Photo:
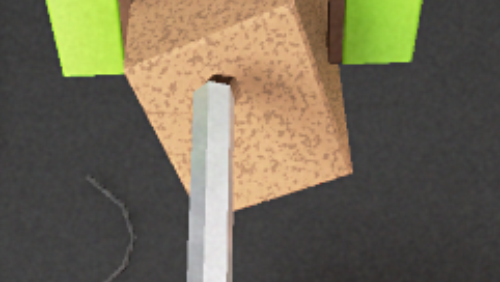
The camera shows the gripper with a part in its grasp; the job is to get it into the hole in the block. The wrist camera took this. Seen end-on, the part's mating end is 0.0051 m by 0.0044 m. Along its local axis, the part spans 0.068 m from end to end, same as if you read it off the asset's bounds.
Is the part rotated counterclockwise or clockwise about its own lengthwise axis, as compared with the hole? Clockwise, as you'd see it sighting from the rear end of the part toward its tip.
clockwise
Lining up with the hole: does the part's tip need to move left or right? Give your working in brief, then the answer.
Tip at (214, 94), hole at (221, 92)
Gap along the axis ≈ 4.6 mm
Pushed straight in, it lands at (214, 72)
Its miss has a component of 6.9 px left
Scale that way ≈ 8.05 px/mm
Offset = 6.9 / 8.05 = 0.9 mm
So: right
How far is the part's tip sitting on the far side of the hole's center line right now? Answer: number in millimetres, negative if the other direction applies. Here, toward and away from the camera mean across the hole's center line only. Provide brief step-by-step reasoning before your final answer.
Tip at (214, 94), hole at (221, 92)
Gap along the axis ≈ 4.6 mm
Pushed straight in, it lands at (214, 72)
Its miss has a component of 20.6 px towards the camera
Scale that way ≈ 7.27 px/mm
Offset = 20.6 / 7.27 = 2.8 mm
So: -2.8
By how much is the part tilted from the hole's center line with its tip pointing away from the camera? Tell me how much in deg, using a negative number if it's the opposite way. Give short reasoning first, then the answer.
Tip at (214, 94)
20 mm back along its center line: (210, 236)
If it were straight, that would be at (212, 203)
The difference has a component of 38.0 px away from the camera
At about 7.12 px/mm, that's 38.0 / 7.12 = 5.3 mm
Its rear end leans asin(5.3 / 20) = 15° that way, so its tip points towards the camera
So: -15
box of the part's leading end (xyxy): [194, 79, 234, 107]
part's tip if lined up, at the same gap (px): (221, 114)
